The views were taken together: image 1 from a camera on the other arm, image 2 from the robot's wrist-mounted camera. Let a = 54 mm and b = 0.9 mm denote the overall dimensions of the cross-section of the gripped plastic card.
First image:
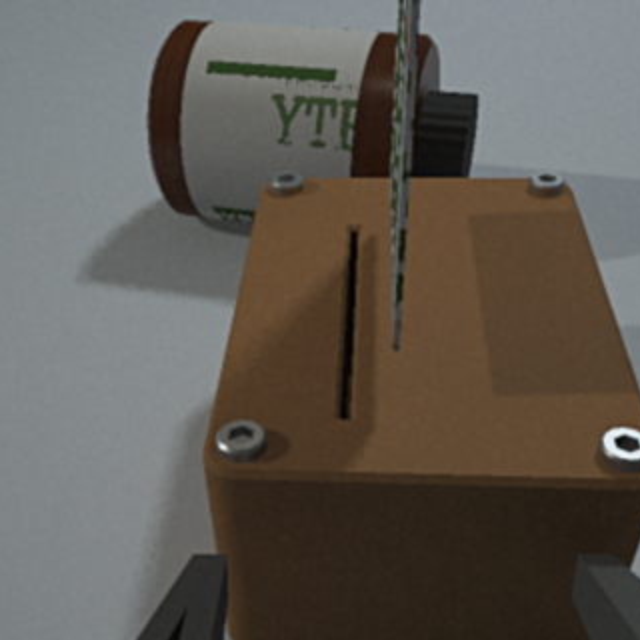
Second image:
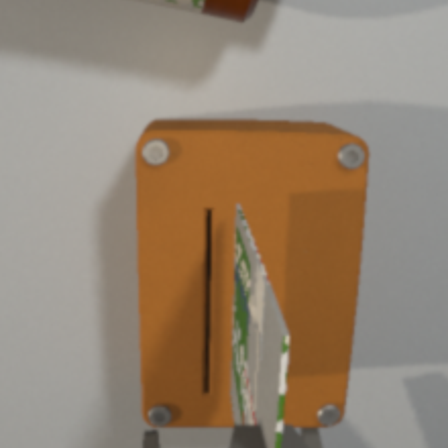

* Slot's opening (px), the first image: (350, 308)
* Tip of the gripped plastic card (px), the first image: (394, 251)
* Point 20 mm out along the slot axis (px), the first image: (351, 192)
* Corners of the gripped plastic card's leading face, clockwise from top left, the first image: (390, 179), (395, 179), (399, 345), (392, 345)
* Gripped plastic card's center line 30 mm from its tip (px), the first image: (404, 52)
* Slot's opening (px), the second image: (208, 306)
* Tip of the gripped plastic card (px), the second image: (235, 303)
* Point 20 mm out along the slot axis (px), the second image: (210, 334)
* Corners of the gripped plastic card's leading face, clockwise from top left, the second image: (235, 209), (239, 209), (233, 389), (230, 389)
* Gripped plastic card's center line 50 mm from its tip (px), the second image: (252, 391)
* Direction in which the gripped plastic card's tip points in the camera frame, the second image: [0.00, -0.43, 0.90]
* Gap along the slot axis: 8.2 mm
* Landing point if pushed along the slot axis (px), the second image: (232, 293)
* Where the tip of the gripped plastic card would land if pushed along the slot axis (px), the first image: (392, 296)
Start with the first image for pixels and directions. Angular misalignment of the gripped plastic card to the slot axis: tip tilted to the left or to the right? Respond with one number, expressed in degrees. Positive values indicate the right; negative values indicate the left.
0
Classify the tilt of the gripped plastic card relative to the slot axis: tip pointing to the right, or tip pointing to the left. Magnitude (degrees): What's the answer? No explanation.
0 degrees
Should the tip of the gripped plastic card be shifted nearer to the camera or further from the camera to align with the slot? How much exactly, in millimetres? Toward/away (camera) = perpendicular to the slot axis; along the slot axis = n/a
Nearer, 4.0 mm
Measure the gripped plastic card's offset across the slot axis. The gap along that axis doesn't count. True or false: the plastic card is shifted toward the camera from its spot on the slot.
False
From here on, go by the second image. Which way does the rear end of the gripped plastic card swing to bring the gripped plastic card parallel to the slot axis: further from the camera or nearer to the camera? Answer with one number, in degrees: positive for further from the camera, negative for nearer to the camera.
0
